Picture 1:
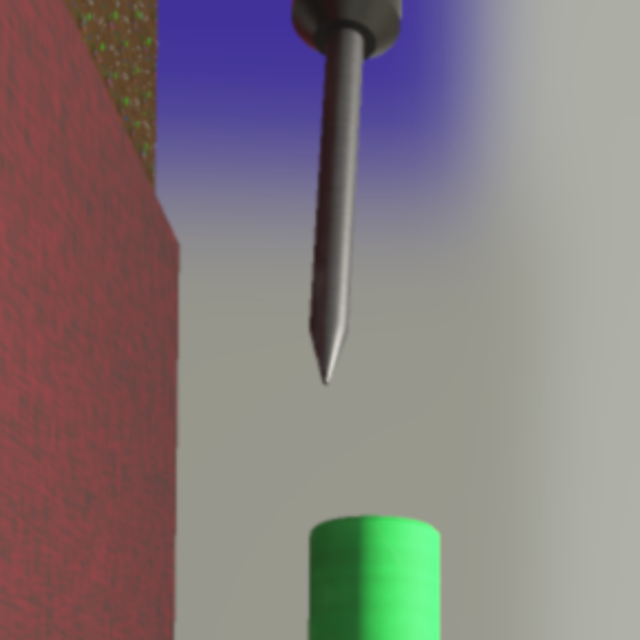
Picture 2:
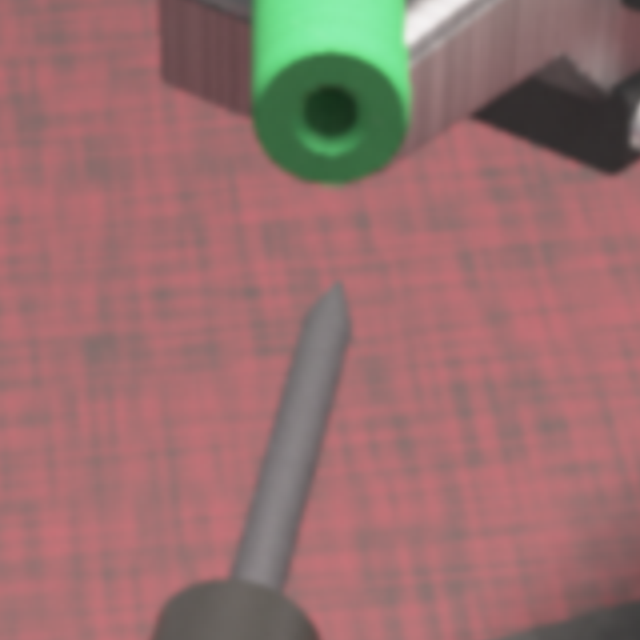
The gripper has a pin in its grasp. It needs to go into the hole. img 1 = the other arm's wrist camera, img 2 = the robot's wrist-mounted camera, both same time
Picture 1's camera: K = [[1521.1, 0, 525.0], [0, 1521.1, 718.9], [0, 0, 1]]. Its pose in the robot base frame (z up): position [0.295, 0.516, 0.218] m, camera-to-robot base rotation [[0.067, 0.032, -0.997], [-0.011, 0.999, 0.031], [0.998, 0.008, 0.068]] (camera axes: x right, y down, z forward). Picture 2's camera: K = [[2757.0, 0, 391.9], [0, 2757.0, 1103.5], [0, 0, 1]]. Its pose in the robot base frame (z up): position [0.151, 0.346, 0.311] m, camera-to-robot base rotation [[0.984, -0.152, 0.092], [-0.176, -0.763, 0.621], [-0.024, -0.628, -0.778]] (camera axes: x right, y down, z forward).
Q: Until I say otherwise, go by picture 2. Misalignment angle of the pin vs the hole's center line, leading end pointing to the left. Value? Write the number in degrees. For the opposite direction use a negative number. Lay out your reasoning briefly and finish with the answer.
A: Leading end at [339, 282]
30 mm back along its center line: [254, 589]
If it were straight, that would be at [347, 602]
The difference has a component of 92.2 px to the left
At about 17.99 px/mm, that's 92.2 / 17.99 = 5.1 mm
Its rear end leans asin(5.1 / 30) = 10° that way, so its leading end points to the right
Answer: -10

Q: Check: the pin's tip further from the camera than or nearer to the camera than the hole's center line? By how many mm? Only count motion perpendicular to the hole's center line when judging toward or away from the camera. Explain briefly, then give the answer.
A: Picture 2: leading end at [339, 282], hole at [331, 118]
Picture 1: leading end at [325, 383], hole at [374, 530]
Let g be the gap along the axis, d the offset away from picture 2's camera, and s the offset to the right in picture 2
s ≈ 0.3 mm
In picture 2 it looks 9.7 mm out along the axis: 0.52 g + 0.85 d = 9.7
In picture 1 it looks 11.6 mm out along the axis: 0.97 g - 0.01 d + 0.24 s = 11.6
Solving: g = 11.9 mm, d = 4.1 mm
Answer: 4.1 mm further

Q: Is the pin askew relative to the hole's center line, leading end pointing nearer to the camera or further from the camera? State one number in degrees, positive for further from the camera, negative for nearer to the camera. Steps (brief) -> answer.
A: If it were straight, the pin would be seen about 35° from end-on
It's seen about 34° from end-on
Its rear end leans 35 - 34 = 1° nearer to the camera, so its leading end points further from the camera
Answer: 1

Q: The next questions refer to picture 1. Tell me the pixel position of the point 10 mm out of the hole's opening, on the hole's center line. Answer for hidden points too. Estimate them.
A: [375, 408]

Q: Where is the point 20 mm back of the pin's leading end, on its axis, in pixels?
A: [337, 169]

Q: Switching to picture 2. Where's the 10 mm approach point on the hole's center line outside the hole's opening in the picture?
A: [333, 208]

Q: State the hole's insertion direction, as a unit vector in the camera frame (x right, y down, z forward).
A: [-0.03, -0.78, 0.63]

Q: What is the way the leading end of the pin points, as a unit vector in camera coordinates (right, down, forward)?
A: [0.14, -0.76, 0.64]

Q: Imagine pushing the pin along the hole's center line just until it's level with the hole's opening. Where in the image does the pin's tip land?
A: [336, 173]

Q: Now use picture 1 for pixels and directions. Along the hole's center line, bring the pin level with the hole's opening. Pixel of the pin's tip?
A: [323, 529]
